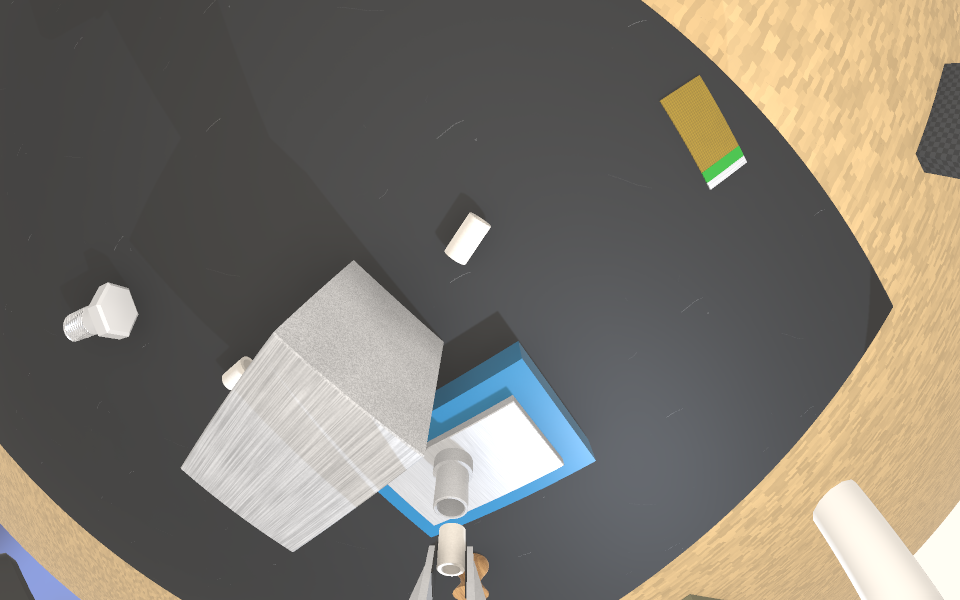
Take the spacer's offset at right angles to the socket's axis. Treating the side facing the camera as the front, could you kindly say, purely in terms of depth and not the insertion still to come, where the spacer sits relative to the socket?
Behind it
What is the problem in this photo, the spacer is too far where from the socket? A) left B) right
B
